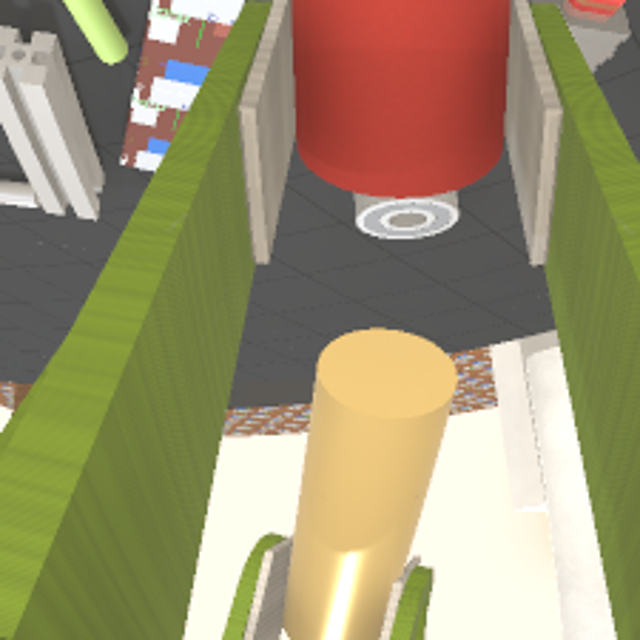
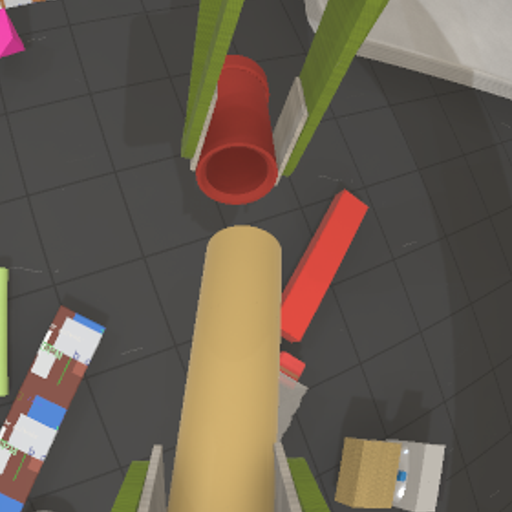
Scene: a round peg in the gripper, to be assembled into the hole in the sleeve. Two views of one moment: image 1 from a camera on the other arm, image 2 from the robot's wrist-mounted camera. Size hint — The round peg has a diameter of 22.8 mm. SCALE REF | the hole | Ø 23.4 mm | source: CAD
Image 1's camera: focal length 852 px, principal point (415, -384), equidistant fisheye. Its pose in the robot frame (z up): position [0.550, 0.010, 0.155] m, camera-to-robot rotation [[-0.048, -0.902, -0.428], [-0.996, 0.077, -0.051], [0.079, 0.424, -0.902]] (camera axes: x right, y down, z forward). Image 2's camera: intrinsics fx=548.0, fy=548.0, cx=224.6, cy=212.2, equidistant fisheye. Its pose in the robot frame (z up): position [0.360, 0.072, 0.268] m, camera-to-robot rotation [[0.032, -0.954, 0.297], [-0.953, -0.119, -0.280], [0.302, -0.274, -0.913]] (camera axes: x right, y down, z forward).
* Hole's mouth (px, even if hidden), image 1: (400, 140)
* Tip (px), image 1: (387, 371)
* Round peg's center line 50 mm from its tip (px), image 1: (356, 521)
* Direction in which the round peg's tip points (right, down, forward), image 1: [0.13, -0.99, 0.08]
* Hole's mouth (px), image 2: (237, 175)
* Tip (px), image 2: (244, 253)
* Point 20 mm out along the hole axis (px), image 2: (239, 213)
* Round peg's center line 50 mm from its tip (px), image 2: (231, 399)
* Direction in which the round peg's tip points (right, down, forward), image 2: [0.08, -0.65, 0.75]
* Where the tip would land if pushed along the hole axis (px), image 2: (237, 158)
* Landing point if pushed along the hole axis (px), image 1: (386, 169)
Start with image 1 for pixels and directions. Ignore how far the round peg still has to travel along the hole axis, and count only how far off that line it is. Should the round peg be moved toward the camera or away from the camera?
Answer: away from the camera
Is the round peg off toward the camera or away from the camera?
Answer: toward the camera
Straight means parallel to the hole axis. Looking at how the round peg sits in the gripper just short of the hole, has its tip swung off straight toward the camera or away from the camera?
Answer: Its tip has swung 2° away from the camera.
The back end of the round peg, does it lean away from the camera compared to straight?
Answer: No
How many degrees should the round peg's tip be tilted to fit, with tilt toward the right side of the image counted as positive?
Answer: -7°
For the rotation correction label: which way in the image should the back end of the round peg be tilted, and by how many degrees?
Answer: Right, 7°
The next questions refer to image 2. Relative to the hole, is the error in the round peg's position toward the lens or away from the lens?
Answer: Toward the lens
